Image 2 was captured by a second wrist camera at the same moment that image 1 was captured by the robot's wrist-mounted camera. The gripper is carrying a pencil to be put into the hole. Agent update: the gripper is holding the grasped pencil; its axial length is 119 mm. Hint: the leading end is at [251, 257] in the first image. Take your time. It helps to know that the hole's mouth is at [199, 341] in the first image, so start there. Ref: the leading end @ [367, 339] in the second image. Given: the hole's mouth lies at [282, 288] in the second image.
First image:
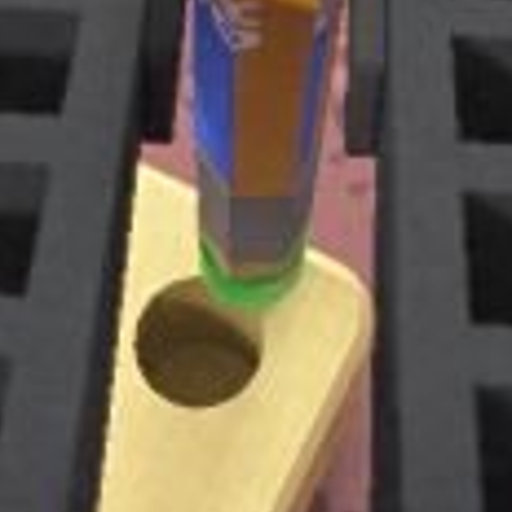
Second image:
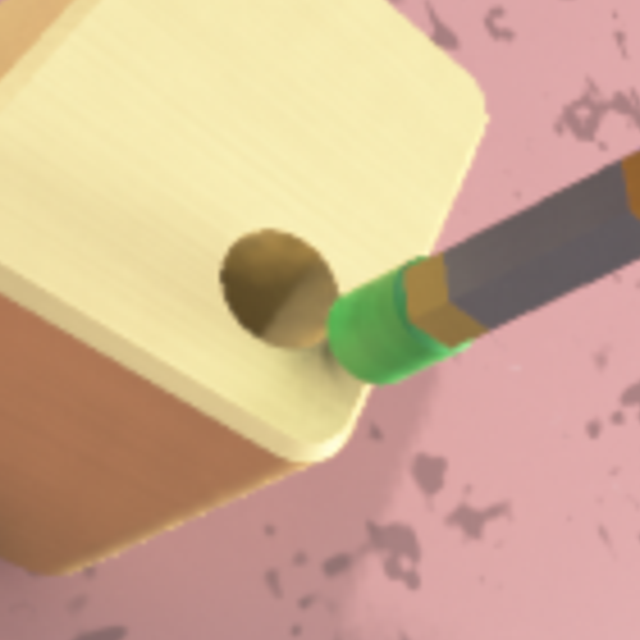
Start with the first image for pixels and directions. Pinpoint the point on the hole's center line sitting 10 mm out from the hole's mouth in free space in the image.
[197, 317]
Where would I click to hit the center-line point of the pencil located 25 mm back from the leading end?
[255, 192]
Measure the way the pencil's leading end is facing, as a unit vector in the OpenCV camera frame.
[-0.04, 0.47, 0.88]
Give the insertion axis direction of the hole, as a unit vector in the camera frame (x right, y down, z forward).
[-0.03, 0.50, 0.87]
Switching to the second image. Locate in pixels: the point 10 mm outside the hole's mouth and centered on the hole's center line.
[350, 253]
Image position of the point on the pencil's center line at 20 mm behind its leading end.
[501, 272]
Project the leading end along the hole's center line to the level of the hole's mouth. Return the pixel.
[353, 346]
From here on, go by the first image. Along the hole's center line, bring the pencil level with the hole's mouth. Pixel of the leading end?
[251, 262]
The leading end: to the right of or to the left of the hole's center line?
right
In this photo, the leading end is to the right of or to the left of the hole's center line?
right
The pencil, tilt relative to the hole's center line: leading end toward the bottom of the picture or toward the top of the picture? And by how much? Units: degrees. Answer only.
up, 1°
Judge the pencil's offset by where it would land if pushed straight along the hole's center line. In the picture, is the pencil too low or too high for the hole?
It's too high in the picture.
